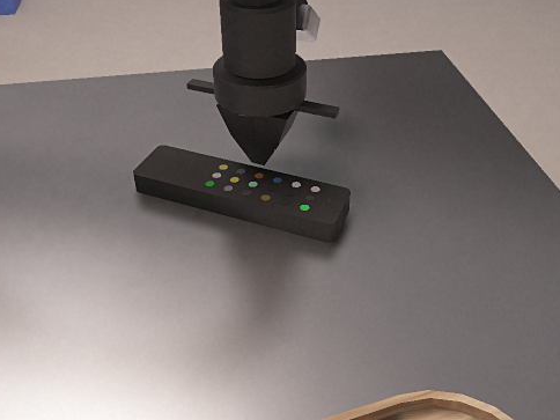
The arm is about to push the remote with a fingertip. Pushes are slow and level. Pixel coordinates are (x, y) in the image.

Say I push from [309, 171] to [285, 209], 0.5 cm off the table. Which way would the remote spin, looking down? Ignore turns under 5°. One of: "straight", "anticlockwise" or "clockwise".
clockwise
